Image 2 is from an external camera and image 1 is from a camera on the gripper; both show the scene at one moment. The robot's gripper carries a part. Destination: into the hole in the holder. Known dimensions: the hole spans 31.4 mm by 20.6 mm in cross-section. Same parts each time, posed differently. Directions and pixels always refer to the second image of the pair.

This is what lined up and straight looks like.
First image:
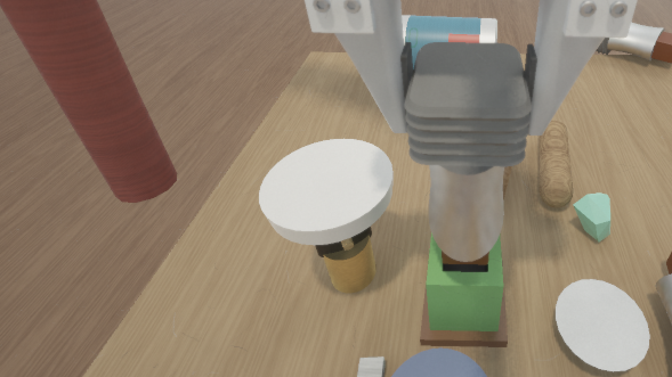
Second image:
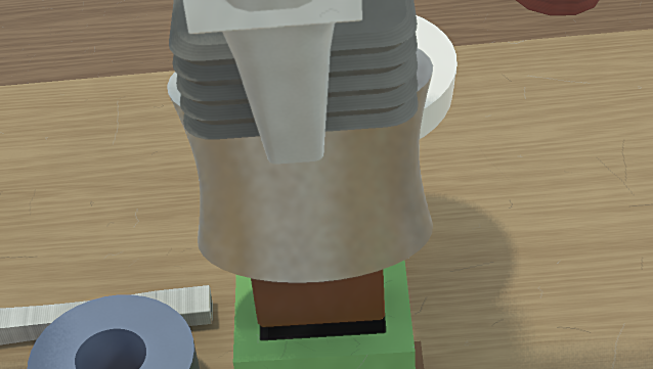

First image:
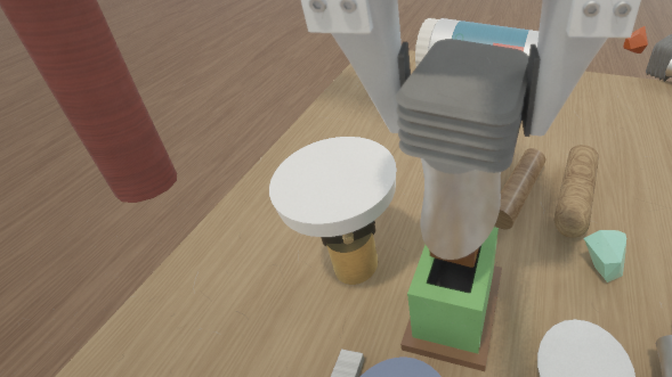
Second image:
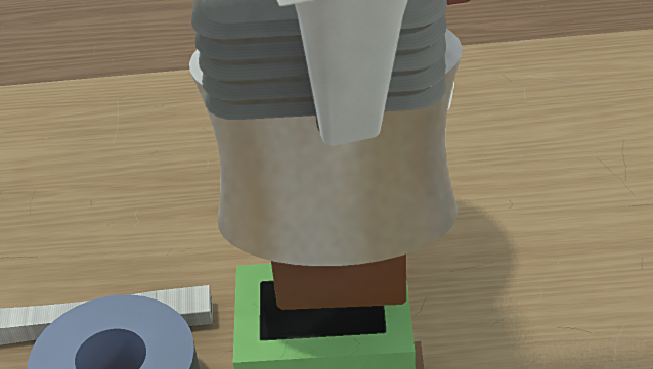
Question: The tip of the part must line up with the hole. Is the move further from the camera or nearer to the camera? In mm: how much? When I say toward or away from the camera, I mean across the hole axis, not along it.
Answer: 0 mm
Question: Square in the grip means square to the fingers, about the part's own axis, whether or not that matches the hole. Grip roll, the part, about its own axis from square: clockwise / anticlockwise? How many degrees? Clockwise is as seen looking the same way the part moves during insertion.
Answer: 14° clockwise
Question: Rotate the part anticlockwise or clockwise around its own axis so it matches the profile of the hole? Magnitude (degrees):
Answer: 2° anticlockwise
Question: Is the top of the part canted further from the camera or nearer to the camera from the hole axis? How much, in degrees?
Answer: 1° nearer
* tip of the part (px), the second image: (341, 277)
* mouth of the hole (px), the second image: (321, 306)

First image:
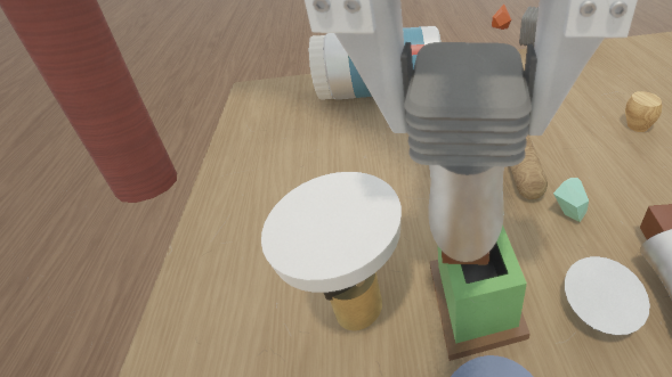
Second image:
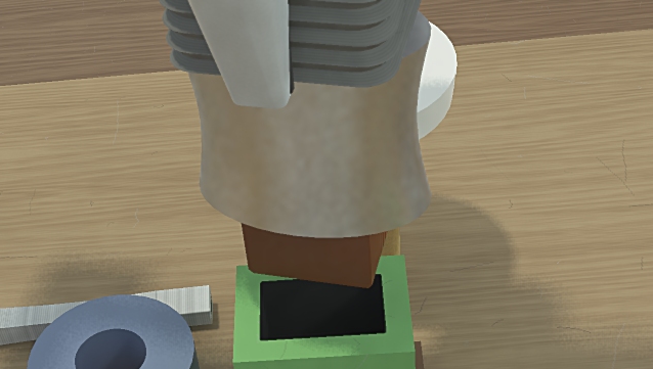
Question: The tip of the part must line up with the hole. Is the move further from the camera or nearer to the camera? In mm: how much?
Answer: 6 mm nearer
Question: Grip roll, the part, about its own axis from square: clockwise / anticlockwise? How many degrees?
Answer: 0°
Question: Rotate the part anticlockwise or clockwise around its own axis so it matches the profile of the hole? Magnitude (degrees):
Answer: 15° anticlockwise
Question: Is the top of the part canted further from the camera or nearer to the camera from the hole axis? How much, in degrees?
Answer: 0°
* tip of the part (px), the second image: (319, 253)
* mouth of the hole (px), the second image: (321, 306)

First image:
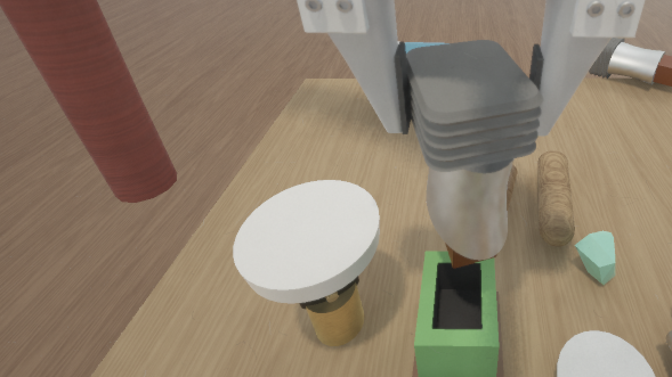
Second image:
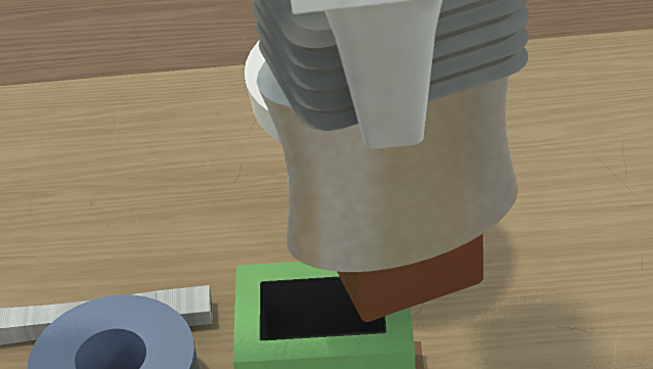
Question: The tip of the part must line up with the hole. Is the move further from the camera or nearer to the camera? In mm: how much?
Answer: 2 mm further
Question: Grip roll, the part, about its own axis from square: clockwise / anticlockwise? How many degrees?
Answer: 18° anticlockwise
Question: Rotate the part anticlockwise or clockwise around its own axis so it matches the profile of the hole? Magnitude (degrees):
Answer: 18° clockwise
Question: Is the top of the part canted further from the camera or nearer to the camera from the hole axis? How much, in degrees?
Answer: 1° nearer
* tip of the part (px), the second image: (407, 276)
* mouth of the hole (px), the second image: (321, 306)

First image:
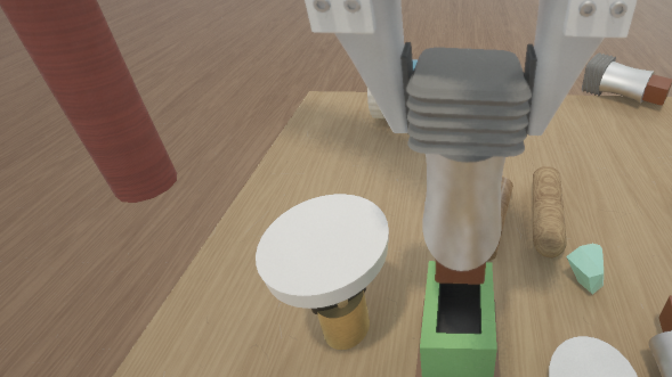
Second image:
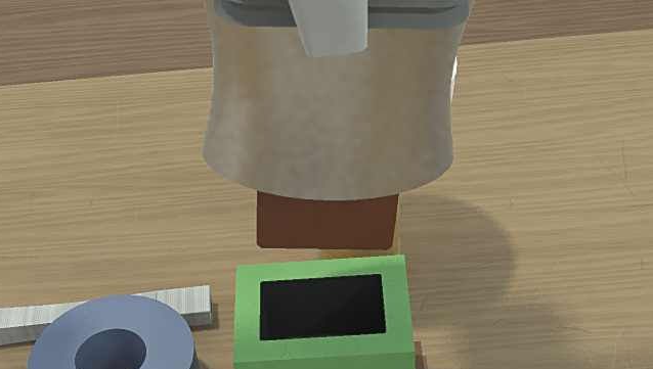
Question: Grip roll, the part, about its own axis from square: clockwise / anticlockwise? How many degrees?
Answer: 0°
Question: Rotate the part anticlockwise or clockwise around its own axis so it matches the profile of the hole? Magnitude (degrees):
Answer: 0°
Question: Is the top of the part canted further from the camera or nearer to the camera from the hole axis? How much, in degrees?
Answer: 1° nearer
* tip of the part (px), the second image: (323, 220)
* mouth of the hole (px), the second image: (321, 306)

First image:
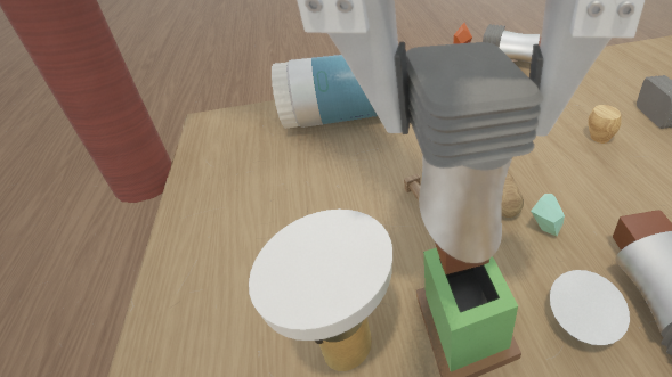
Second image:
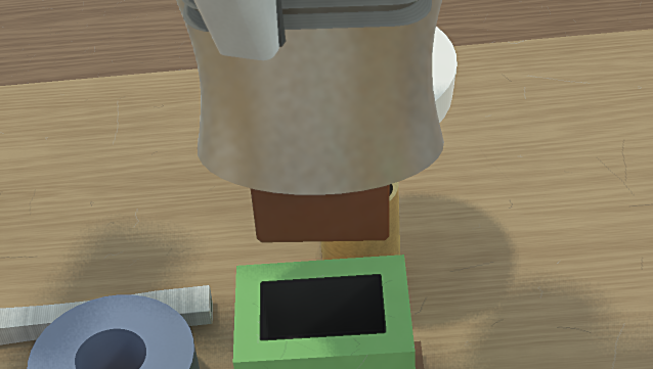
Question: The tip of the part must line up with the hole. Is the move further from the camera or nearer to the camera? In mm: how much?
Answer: 6 mm nearer
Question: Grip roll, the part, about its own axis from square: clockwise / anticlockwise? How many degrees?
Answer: 19° anticlockwise
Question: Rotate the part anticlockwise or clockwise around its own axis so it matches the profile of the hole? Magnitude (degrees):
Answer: 3° anticlockwise
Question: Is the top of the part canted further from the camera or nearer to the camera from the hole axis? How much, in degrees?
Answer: 2° nearer
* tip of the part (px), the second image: (323, 212)
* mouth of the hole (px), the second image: (321, 306)
